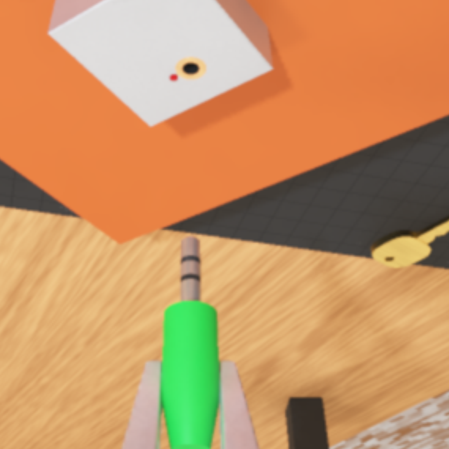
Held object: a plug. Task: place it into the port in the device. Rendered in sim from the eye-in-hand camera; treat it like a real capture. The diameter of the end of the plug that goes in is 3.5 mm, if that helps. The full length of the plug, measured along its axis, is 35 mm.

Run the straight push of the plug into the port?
Yes. It's lined up and straight, so slide it straight in.
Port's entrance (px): [190, 68]
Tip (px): [190, 239]
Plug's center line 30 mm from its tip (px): [190, 416]
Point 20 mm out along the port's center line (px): [190, 135]
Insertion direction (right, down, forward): [0.00, -0.69, 0.73]
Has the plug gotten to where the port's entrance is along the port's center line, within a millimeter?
No
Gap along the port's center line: 44.7 mm
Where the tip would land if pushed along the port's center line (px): [190, 68]
